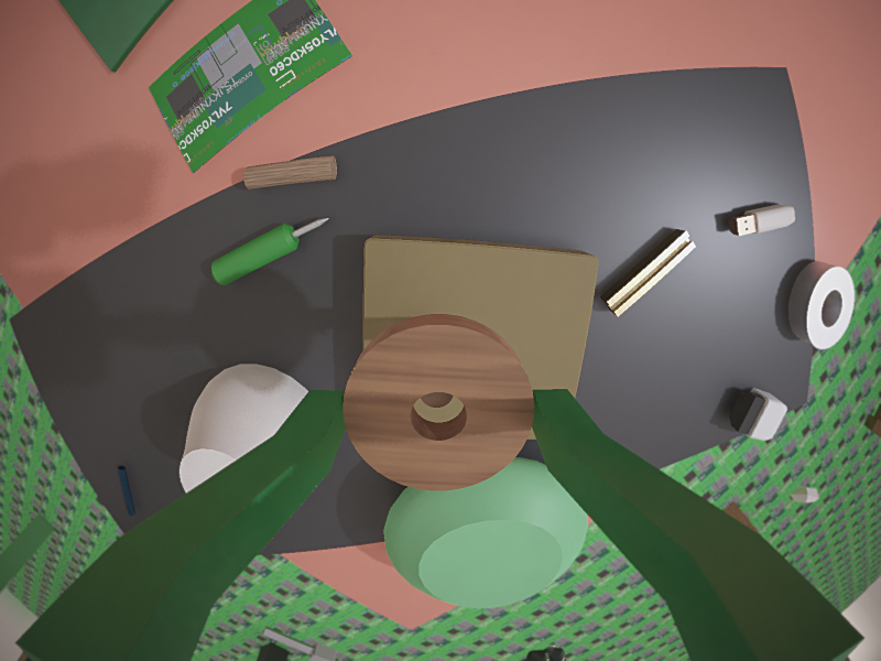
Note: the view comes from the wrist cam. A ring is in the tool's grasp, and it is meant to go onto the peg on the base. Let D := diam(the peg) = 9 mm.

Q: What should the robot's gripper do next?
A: It's lined up and straight, so slide it straight on.

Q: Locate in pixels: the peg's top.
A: (436, 392)

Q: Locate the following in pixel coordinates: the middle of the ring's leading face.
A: (438, 400)

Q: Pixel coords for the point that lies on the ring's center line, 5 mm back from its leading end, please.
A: (438, 409)

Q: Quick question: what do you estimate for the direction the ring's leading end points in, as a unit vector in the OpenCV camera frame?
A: [-0.01, -0.32, 0.95]

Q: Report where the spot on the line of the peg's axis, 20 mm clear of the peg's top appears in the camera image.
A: (436, 433)

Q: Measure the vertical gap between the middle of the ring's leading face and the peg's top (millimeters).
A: 1

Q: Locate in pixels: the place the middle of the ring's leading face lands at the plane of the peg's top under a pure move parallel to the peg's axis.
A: (438, 397)

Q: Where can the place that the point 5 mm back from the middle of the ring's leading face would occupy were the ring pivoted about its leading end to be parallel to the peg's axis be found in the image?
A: (438, 409)
